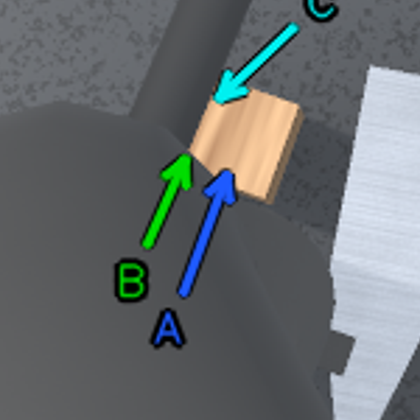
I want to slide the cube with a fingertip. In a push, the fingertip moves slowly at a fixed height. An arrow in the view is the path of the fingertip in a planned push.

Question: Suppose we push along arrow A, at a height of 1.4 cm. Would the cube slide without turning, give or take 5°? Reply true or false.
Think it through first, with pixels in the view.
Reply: The push goes from [183, 292] to [226, 175].
In the view, it goes mostly up.
The center of mass is at [239, 140].
The push's line passes through the center of mass.
Pushing up, through the center of mass, slides it with almost no turn.
Answer: true
